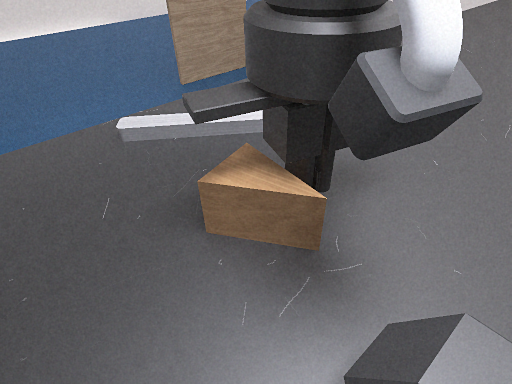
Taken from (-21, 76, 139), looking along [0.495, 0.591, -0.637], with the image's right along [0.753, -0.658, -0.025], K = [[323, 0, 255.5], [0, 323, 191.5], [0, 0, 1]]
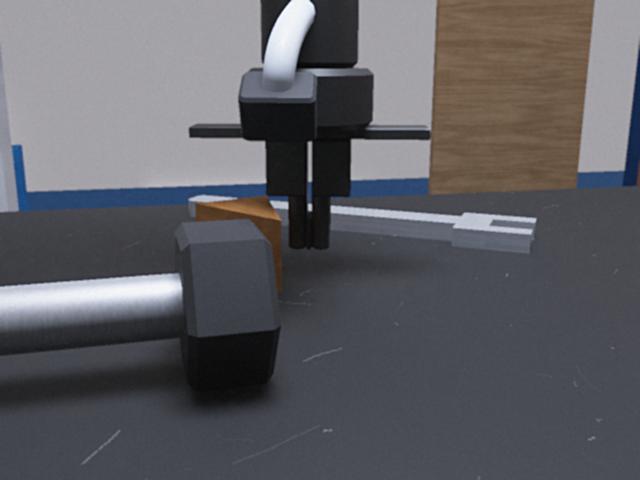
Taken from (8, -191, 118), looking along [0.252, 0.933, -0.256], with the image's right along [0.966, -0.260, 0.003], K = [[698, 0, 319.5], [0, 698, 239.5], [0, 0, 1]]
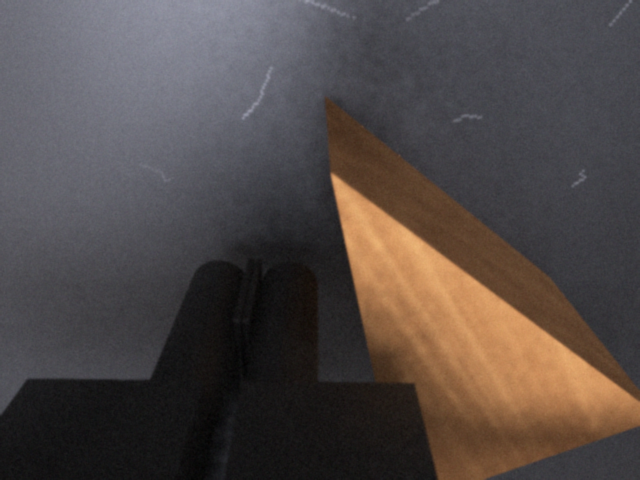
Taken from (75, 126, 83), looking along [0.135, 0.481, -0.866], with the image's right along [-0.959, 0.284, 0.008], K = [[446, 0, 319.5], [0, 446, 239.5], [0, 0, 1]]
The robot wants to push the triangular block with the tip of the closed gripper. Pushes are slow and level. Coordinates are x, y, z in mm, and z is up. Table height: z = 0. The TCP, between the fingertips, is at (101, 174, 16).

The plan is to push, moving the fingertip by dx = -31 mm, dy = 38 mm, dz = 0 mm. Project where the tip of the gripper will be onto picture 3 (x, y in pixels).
(446, 405)

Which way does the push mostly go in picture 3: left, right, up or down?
right

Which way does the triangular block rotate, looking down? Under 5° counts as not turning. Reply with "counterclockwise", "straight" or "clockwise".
counterclockwise
